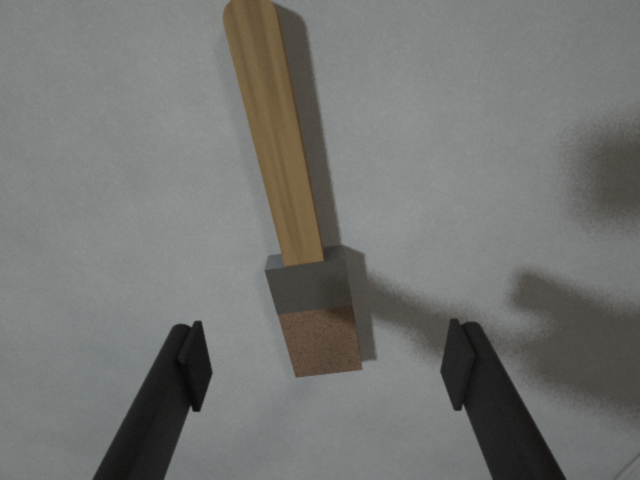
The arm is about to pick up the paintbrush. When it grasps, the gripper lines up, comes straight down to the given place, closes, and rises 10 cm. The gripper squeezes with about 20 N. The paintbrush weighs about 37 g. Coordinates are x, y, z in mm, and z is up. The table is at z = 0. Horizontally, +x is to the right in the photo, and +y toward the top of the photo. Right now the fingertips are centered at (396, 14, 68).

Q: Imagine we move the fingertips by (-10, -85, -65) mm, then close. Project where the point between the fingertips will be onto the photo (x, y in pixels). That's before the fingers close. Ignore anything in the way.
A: (306, 374)

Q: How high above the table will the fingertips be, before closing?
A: 3 mm

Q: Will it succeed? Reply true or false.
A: false
